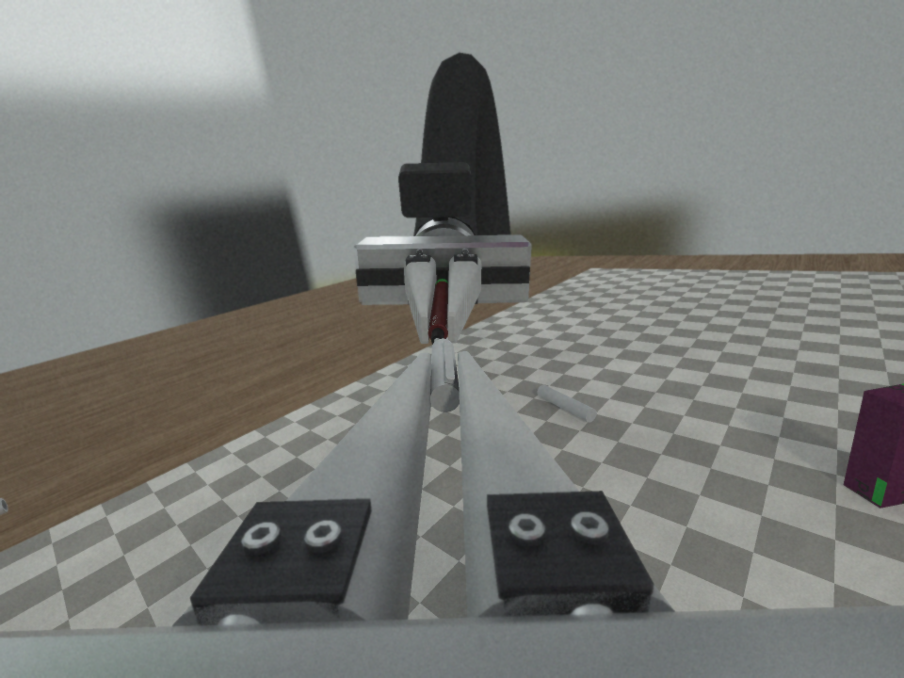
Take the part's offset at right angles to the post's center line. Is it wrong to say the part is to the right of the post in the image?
No
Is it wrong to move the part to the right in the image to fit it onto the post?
Yes
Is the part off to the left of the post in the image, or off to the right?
It's off to the right.
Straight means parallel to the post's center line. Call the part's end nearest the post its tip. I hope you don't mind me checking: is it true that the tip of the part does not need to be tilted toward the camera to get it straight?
No
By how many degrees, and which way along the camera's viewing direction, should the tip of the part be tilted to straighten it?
4.5° toward the camera
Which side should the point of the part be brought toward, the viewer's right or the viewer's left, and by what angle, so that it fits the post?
The viewer's right, 1.9°
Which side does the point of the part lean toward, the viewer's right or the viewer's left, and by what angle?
The viewer's left, 1.9°
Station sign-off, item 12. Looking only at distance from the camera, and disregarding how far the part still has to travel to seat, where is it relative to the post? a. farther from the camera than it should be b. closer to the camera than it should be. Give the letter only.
b
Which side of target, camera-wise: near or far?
Near.
